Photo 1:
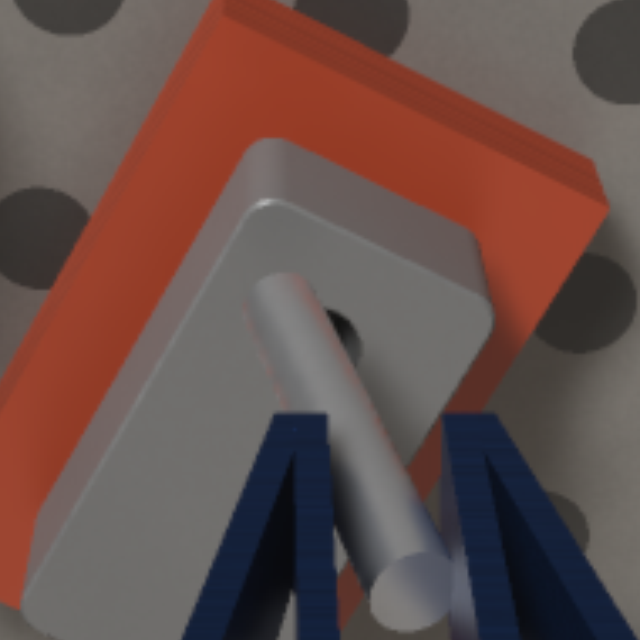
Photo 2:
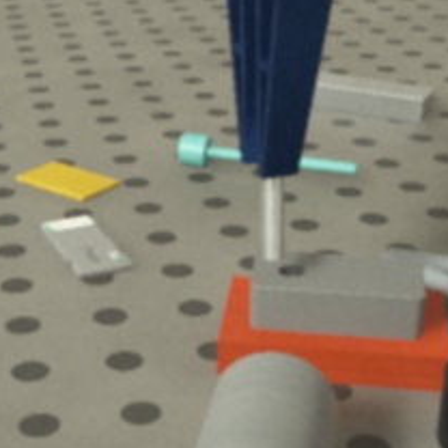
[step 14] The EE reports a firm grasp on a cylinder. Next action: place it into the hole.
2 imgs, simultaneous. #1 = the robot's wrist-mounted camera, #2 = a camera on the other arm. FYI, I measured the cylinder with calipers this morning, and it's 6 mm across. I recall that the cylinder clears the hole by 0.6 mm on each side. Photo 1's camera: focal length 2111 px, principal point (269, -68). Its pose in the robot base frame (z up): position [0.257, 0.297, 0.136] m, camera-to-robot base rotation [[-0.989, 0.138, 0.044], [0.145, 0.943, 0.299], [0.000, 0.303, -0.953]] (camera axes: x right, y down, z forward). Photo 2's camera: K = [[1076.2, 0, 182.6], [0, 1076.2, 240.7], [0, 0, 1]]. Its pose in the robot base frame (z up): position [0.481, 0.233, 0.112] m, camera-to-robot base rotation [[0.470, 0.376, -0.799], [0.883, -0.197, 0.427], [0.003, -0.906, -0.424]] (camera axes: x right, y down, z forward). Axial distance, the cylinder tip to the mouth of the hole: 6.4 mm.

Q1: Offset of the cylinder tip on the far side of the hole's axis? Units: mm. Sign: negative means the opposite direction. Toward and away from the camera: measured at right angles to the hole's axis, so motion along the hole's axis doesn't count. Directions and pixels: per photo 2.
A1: -5.7

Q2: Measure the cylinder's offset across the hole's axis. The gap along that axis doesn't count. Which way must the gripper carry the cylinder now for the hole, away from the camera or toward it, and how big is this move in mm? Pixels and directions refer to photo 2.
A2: Away from the camera, 5.7 mm.

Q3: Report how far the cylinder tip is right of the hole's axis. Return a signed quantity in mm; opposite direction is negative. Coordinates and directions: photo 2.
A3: -5.2

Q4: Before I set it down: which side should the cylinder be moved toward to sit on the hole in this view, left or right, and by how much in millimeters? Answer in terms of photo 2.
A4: Right, 5.2 millimeters

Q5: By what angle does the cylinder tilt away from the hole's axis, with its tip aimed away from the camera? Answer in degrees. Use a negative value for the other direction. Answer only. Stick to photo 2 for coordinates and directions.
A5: -14
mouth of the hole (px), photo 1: (315, 348)
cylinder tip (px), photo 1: (279, 306)
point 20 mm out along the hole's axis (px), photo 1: (320, 484)
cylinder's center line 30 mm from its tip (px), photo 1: (393, 546)
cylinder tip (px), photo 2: (272, 257)
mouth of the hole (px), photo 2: (291, 270)
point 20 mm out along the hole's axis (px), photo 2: (295, 202)
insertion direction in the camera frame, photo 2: [0.00, 0.91, 0.42]
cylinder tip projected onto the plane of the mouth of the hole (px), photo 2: (271, 279)
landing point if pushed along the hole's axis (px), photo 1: (279, 269)

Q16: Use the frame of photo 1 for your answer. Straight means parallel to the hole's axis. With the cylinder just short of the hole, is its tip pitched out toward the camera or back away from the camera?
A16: Out toward the camera

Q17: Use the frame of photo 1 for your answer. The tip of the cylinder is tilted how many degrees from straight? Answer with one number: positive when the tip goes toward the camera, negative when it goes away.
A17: +4°
